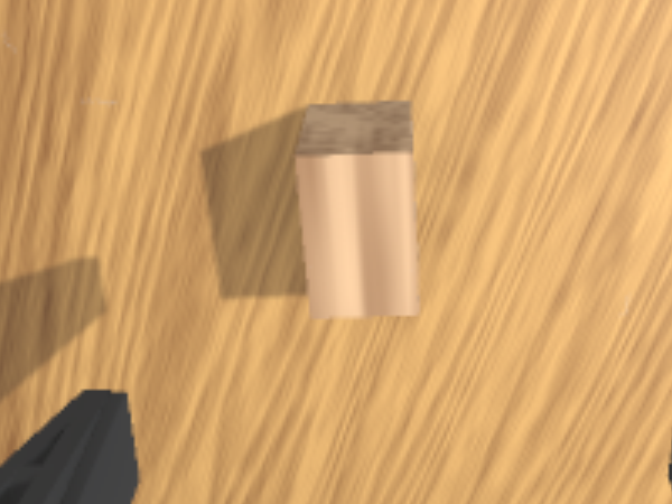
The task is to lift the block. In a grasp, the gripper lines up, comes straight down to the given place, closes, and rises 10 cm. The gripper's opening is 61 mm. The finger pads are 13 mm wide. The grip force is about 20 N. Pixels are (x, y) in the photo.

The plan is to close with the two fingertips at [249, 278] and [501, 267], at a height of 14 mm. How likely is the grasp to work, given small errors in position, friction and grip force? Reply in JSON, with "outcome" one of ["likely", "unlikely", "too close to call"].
{"outcome": "likely"}
